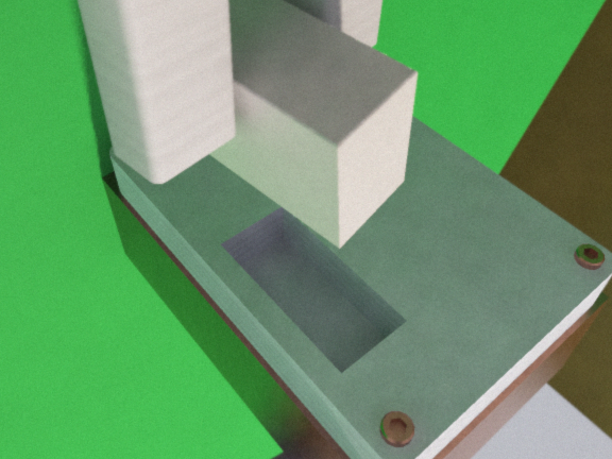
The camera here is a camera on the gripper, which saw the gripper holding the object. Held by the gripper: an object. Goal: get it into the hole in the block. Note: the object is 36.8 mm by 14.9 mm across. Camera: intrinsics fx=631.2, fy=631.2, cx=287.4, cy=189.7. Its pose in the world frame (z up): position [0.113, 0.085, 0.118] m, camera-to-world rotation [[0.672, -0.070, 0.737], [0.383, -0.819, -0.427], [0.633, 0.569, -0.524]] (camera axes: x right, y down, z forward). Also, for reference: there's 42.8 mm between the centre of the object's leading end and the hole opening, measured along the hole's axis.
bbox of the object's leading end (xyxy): [167, 73, 403, 249]
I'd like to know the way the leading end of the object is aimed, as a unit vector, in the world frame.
[0.62, -0.79, -0.06]
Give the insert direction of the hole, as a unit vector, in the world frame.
[0.49, -0.87, 0.00]
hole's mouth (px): (309, 280)
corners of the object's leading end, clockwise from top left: (167, 124), (231, 73), (403, 182), (339, 249)
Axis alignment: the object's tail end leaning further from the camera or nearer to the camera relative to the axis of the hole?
nearer
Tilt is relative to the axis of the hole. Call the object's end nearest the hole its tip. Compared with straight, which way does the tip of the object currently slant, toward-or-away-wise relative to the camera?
Away from the camera
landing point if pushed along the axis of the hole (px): (281, 301)
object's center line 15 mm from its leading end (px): (269, 84)
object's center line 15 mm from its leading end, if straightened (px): (278, 74)
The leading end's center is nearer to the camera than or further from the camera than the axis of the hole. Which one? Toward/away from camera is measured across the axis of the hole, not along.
nearer
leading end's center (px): (279, 151)
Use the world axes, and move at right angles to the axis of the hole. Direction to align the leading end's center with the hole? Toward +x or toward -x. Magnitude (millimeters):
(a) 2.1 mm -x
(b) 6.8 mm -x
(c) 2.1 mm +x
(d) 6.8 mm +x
d
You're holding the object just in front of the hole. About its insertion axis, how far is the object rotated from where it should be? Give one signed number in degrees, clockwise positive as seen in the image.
-8°
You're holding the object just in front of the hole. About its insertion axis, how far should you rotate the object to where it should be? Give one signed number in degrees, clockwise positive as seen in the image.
+8°
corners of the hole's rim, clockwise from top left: (220, 244), (282, 205), (407, 320), (341, 373)
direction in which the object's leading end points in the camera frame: [0.08, 0.57, 0.82]
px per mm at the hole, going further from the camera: 3.9
